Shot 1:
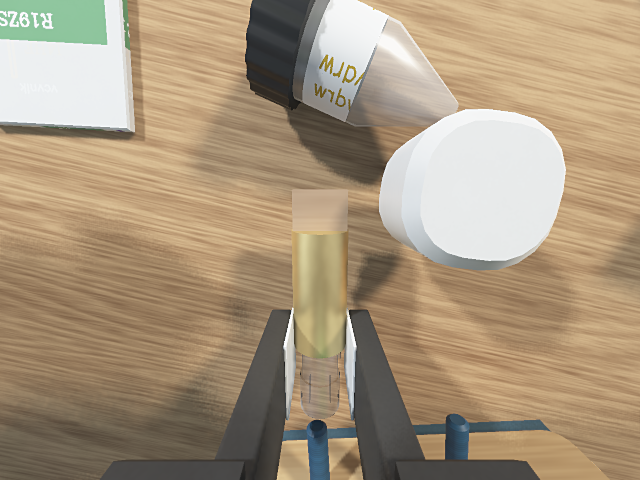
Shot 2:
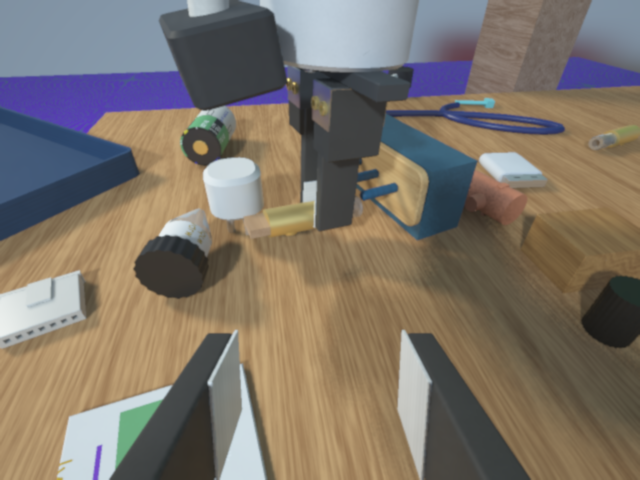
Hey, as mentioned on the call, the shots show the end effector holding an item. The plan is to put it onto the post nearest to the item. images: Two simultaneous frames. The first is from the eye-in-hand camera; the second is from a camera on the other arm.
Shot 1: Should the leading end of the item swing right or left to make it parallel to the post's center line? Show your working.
Leading end at (320, 402)
50 mm back along its center line: (320, 247)
If it were straight, that would be at (309, 245)
The difference has a component of 9.7 px right
At about 3.61 px/mm, that's 9.7 / 3.61 = 2.7 mm
Its back end leans asin(2.7 / 50) = 3° that way, so its leading end points left
=> Right
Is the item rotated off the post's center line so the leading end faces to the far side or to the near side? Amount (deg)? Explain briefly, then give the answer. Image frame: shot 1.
If it were straight, the item would be seen about 48° from end-on
It's seen about 46° from end-on
Its back end leans 48 - 46 = 2° to the near side, so its leading end points to the far side
=> 2 degrees to the far side
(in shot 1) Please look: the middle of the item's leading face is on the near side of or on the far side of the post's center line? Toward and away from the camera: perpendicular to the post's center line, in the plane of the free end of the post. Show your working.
Shot 1: leading end at (320, 402), post at (316, 425)
Shot 2: leading end at (357, 206), post at (361, 196)
Let g be the gap along the axis, d the offset away from shot 1's camera, and s the offset to the right in shot 1
s ≈ 1.5 mm
In shot 1 it looks 5.6 mm out along the axis: 0.71 g + 0.71 d - 0.01 s = 5.6
In shot 2 it looks 5.1 mm across the axis (down is positive): 0.85 d - 0.53 s = 5.1
Solving: g = 1.0 mm, d = 6.9 mm
=> Far side
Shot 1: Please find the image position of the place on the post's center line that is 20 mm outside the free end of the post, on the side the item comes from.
(312, 362)
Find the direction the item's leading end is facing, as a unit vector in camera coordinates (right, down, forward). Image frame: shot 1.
[0.00, 0.98, 0.21]
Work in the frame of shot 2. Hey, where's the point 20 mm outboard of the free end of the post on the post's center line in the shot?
(330, 204)
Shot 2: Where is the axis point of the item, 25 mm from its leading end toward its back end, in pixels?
(318, 213)
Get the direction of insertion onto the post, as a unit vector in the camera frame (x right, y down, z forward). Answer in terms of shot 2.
[0.90, -0.27, 0.35]
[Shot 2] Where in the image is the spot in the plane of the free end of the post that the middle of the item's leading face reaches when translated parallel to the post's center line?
(359, 205)
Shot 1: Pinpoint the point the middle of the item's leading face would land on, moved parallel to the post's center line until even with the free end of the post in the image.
(320, 405)
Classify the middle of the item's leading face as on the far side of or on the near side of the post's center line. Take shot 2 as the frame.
Far side
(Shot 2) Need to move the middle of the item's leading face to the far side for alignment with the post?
No
